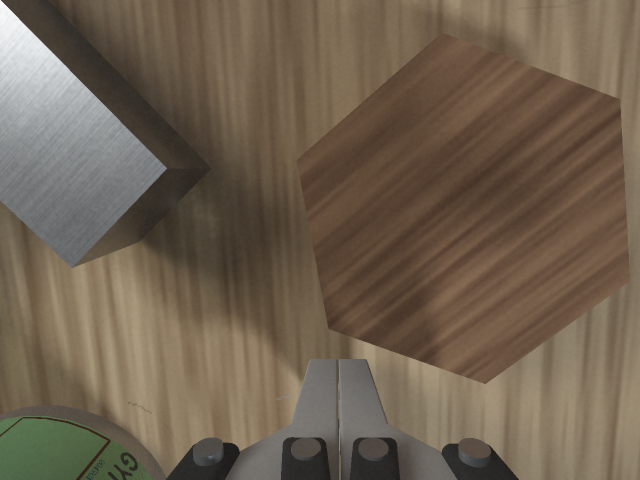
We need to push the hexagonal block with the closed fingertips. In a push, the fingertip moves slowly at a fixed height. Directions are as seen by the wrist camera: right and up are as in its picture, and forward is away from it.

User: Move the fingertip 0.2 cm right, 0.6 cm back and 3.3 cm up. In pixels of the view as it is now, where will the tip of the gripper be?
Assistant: (347, 252)

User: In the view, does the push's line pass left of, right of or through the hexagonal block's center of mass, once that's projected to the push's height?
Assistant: Left of it

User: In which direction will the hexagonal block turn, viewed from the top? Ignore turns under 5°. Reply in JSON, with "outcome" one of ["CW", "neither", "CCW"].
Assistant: {"outcome": "CW"}
